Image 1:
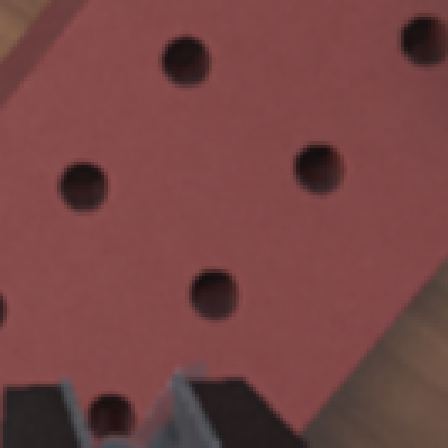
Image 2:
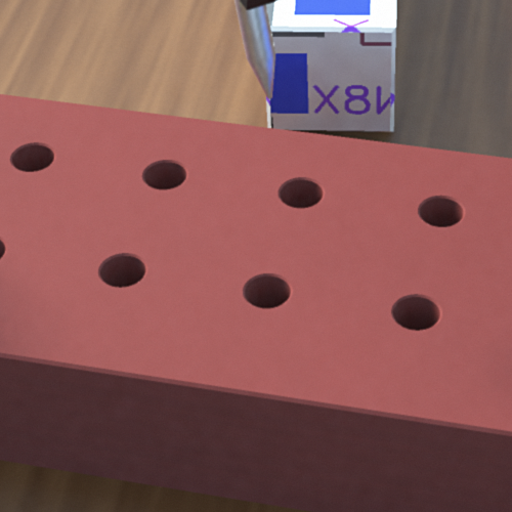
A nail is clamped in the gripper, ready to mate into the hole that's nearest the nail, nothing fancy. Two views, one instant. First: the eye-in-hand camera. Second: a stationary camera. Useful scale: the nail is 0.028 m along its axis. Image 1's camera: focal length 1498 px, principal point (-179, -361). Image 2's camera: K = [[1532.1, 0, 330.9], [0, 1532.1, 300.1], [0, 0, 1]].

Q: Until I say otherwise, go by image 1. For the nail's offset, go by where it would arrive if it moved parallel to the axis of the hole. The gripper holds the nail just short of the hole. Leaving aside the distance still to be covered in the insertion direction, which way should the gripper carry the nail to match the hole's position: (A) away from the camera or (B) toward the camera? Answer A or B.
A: A
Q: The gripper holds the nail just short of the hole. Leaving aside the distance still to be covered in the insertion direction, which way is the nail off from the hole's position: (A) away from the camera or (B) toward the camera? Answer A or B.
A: B
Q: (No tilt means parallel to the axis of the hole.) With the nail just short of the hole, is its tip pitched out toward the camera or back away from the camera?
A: Back away from the camera
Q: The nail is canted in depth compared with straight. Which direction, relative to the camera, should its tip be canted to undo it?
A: Toward the camera
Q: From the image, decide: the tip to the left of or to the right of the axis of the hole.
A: left
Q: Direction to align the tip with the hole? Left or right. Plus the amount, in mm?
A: right, 3.8 mm
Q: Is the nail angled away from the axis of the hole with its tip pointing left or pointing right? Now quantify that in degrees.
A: right, 21 deg
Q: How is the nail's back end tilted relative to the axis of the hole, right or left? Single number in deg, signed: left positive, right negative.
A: 21
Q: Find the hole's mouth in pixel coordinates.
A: (216, 294)
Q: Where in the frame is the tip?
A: (204, 362)
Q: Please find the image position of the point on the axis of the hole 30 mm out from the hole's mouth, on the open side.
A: (259, 414)
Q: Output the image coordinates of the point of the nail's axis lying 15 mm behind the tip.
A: (164, 424)
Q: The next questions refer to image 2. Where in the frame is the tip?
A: (269, 98)
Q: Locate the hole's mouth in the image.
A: (267, 290)
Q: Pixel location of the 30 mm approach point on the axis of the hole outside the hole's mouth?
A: (256, 117)
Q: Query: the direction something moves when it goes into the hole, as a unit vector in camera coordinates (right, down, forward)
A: [0.01, 0.70, 0.71]
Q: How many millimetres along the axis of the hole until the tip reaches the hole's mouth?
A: 27.8 mm
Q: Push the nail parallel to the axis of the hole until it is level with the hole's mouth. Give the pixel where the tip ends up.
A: (278, 257)
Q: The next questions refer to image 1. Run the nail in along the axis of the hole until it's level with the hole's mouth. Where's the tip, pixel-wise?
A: (172, 260)
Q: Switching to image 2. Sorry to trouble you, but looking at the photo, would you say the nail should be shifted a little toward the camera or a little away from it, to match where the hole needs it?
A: toward
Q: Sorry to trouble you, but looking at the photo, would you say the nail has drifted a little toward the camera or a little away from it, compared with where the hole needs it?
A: away
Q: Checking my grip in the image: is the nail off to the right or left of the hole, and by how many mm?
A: Right, 1.8 mm
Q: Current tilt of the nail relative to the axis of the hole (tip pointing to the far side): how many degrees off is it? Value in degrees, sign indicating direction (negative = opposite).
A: -21
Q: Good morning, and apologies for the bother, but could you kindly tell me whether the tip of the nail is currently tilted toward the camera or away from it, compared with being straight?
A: Toward
